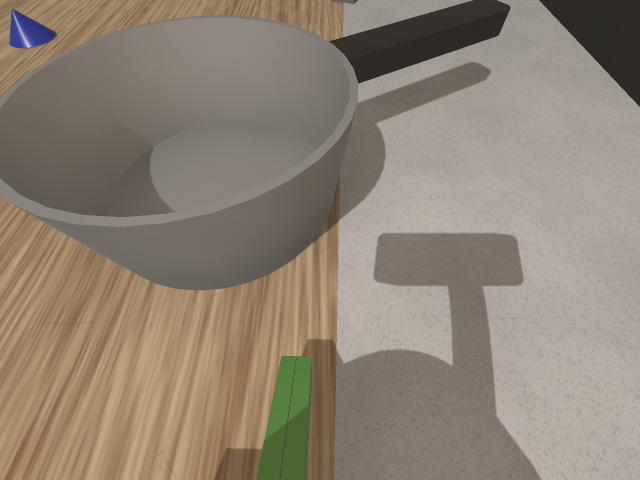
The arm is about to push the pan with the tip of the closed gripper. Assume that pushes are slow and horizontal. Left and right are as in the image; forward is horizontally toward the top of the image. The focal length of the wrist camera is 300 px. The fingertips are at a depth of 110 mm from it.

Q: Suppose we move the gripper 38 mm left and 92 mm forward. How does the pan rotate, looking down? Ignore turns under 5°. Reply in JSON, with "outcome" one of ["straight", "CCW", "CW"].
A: {"outcome": "straight"}
